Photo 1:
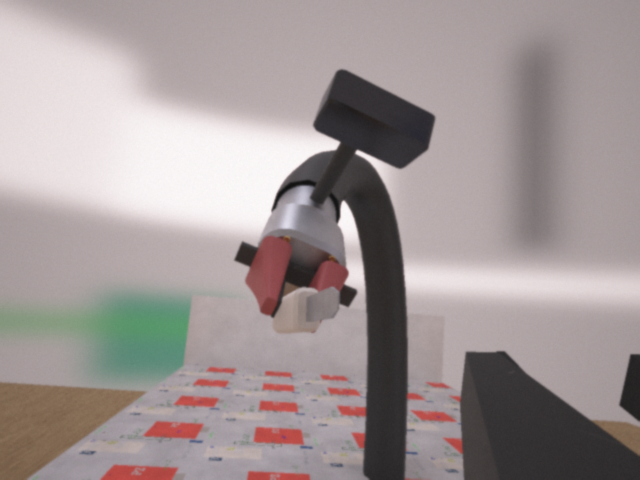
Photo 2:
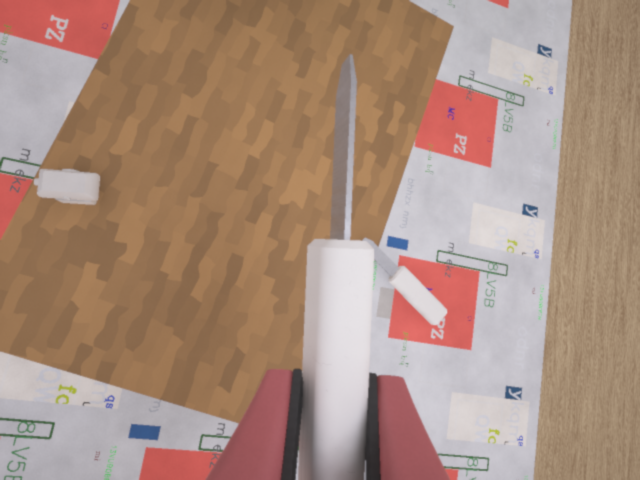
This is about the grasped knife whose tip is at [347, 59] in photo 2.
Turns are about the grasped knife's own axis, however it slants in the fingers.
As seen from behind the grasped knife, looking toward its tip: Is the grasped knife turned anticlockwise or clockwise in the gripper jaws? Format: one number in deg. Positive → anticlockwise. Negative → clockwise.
-18.7
